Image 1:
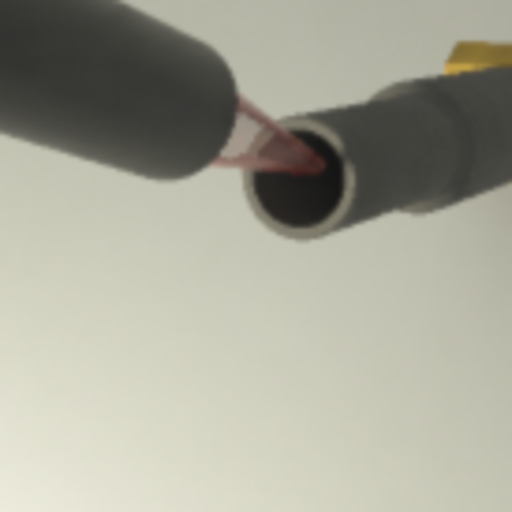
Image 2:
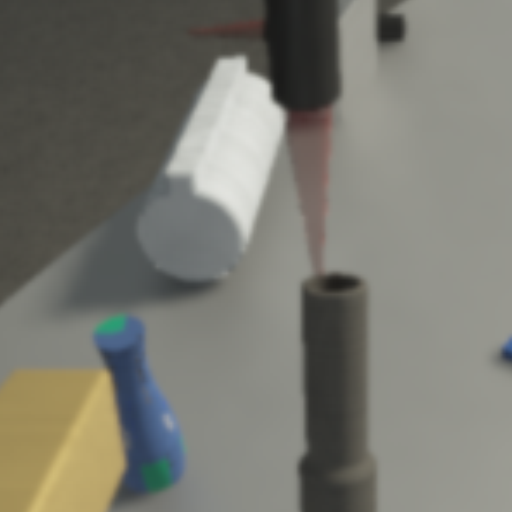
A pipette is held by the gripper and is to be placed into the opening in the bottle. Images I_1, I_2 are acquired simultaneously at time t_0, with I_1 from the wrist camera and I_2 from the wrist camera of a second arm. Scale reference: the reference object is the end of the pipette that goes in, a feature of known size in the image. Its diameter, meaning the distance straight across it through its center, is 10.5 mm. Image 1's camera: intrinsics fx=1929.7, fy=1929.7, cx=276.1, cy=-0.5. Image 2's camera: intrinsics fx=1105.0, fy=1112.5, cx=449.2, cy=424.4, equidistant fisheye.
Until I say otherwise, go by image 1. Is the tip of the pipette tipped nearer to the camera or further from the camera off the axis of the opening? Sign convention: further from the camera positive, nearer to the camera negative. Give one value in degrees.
+4
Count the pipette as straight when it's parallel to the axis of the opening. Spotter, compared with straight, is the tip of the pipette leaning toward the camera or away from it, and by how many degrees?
Away from the camera, 4°
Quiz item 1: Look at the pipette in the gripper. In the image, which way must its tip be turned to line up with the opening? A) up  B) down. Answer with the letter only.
A
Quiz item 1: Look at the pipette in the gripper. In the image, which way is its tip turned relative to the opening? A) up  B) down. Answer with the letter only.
B
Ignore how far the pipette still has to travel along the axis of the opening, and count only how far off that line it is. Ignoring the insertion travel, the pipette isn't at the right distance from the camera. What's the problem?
It's too close to the camera.
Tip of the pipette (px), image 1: x=315, y=165
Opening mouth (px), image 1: x=298, y=178
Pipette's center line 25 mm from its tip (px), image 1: x=233, y=132
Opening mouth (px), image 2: x=333, y=283
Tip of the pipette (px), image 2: x=317, y=273
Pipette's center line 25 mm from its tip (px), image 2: x=310, y=168
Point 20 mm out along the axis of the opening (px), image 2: x=332, y=193
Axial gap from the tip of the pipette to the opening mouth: 3 mm
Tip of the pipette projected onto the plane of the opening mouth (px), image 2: x=318, y=285
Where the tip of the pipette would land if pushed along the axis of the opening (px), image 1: x=324, y=163
